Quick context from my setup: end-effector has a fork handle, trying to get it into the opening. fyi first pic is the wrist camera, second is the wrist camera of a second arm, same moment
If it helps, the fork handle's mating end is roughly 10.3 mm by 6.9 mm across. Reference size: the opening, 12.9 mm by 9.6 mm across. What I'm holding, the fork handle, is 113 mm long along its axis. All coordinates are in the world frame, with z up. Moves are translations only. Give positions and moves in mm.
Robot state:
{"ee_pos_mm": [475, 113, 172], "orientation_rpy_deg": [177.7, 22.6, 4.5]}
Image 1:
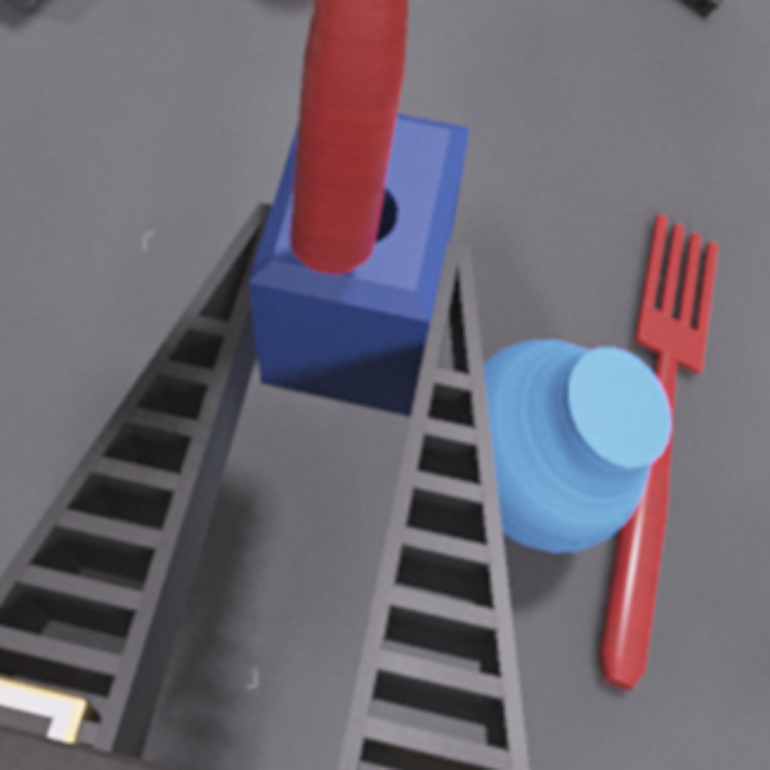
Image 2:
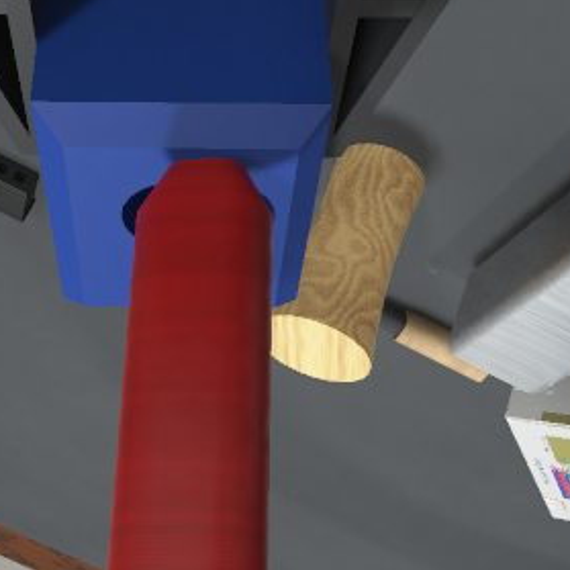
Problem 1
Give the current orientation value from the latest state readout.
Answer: [177.7, 22.6, 4.5]
